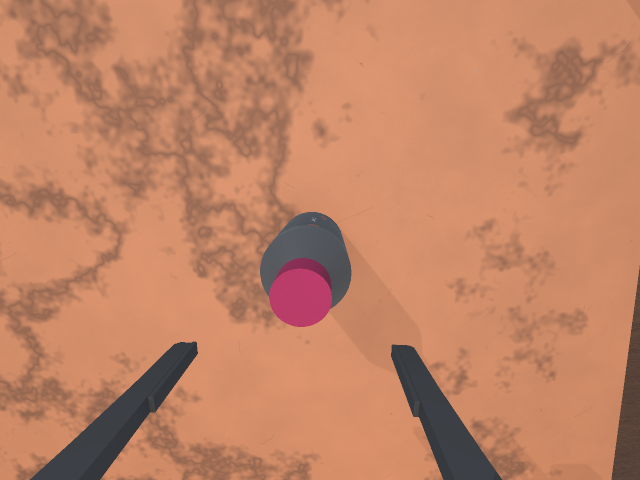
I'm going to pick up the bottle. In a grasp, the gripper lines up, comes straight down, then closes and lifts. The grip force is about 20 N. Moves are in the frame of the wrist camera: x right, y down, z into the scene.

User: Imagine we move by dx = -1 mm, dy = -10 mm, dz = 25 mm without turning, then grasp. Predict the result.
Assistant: The fingers miss it, and close on air.
